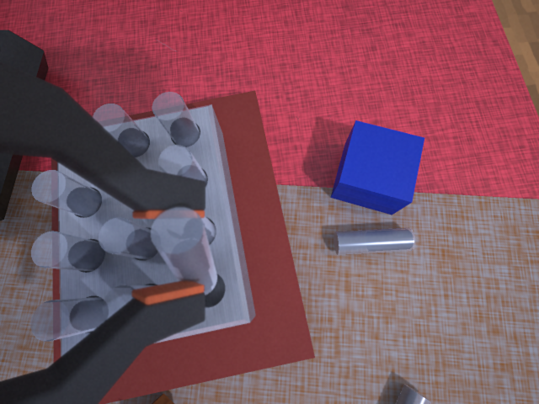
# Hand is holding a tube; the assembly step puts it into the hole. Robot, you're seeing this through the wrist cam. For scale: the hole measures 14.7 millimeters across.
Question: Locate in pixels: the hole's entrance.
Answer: [207, 289]
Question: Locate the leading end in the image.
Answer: [199, 279]
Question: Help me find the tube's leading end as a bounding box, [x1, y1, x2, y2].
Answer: [183, 264, 215, 295]
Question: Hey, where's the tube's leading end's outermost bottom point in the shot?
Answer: [198, 295]
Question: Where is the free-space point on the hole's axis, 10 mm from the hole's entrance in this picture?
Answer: [202, 289]
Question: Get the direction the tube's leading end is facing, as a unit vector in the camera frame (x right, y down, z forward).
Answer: [-0.06, 0.52, 0.85]
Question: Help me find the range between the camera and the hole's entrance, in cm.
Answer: 13.6 cm
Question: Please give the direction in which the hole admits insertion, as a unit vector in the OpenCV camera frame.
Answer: [0.03, 0.26, 0.96]
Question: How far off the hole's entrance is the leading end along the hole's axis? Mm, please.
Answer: Unclear when looking along the axis: probably 8 to 23 mm. A side view would help.
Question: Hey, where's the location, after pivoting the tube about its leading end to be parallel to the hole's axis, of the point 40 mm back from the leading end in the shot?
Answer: [159, 276]
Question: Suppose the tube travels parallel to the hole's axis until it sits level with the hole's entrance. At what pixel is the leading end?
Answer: [208, 280]
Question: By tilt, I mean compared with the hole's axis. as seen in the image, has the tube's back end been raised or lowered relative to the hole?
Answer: it's been raised.
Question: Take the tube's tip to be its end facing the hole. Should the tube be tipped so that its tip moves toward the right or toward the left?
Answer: Its tip should move toward the right.
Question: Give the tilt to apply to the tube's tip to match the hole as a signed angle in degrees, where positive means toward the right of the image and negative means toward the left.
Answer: +5°
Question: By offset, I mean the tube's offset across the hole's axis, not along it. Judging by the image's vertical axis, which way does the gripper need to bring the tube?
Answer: Down
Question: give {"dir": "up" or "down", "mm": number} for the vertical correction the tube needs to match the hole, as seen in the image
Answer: {"dir": "down", "mm": 3.7}
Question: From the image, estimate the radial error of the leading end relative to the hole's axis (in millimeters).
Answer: 3.7 mm
